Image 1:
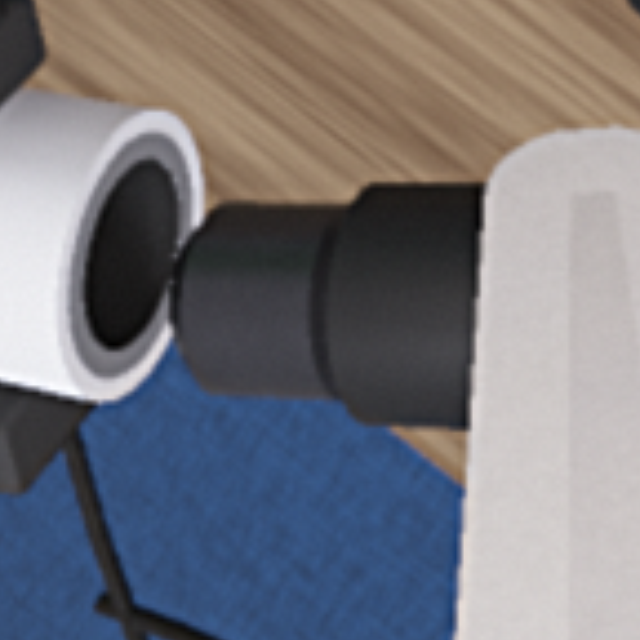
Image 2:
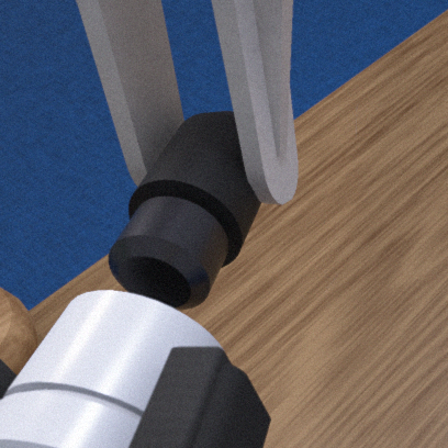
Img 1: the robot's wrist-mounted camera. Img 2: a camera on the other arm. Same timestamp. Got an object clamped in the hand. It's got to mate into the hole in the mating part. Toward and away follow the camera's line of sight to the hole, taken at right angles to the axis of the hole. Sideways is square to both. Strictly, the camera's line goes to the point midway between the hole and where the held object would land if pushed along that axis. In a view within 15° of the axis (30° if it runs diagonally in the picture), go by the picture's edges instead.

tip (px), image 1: (199, 296)
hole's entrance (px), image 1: (132, 253)
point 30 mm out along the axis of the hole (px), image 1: (496, 325)
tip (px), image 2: (155, 283)
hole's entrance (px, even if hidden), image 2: (150, 345)
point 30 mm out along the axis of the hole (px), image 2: (227, 212)
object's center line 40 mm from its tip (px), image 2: (231, 147)
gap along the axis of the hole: 8.2 mm
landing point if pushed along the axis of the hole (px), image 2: (129, 324)
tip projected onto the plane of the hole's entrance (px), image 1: (102, 276)
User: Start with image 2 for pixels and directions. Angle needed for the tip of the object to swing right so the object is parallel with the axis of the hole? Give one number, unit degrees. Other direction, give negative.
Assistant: -1.8
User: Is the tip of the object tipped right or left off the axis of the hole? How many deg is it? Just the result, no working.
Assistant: right, 1.8 degrees
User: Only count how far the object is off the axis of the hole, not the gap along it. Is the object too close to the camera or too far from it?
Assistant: Too close
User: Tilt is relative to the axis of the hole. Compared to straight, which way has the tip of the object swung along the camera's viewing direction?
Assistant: Toward the camera
